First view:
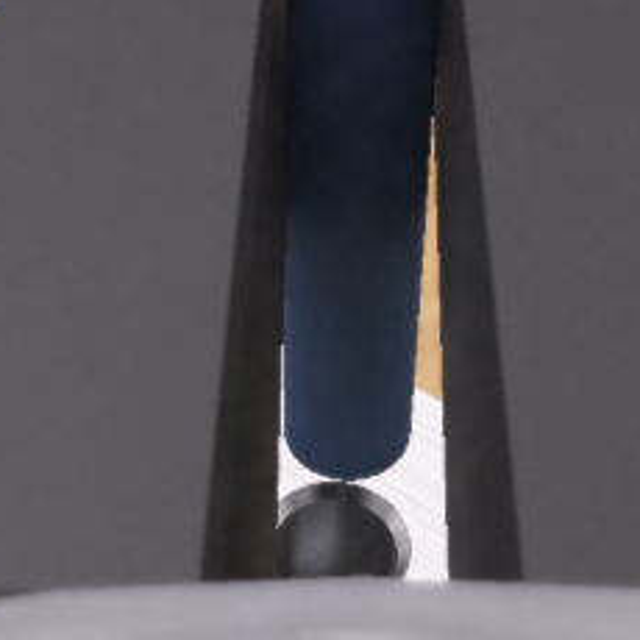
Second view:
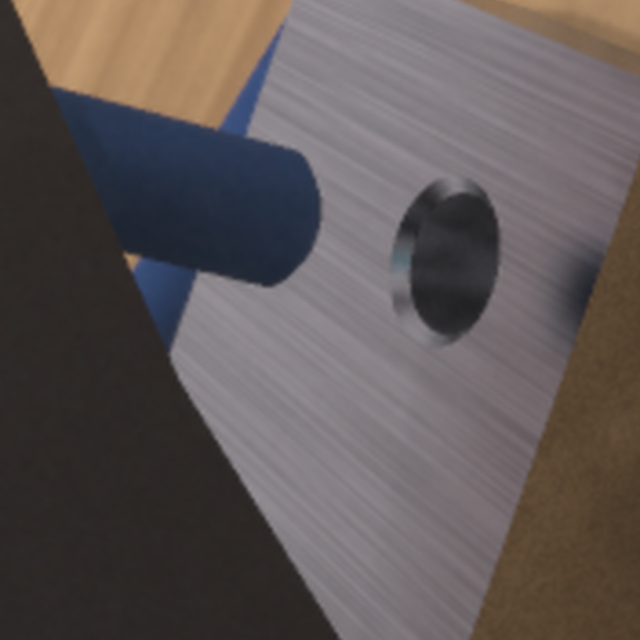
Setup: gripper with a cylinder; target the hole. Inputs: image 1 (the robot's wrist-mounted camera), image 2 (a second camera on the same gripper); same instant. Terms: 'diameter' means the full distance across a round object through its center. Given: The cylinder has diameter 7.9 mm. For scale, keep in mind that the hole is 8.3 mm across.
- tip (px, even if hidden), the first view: (346, 439)
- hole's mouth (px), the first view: (336, 544)
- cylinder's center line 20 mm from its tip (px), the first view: (355, 197)
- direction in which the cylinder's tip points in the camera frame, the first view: [-0.03, 0.83, 0.56]
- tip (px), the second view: (293, 221)
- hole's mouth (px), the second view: (443, 260)
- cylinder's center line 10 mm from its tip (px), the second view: (137, 182)
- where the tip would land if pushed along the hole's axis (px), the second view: (442, 260)
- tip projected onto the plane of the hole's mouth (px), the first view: (335, 544)

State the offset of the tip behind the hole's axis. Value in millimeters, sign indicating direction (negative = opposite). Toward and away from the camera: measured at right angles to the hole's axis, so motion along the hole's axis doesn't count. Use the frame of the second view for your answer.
0.1

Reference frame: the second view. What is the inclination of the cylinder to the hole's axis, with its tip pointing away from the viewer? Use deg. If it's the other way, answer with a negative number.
-3

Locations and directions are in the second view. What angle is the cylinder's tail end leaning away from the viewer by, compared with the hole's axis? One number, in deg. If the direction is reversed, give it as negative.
3
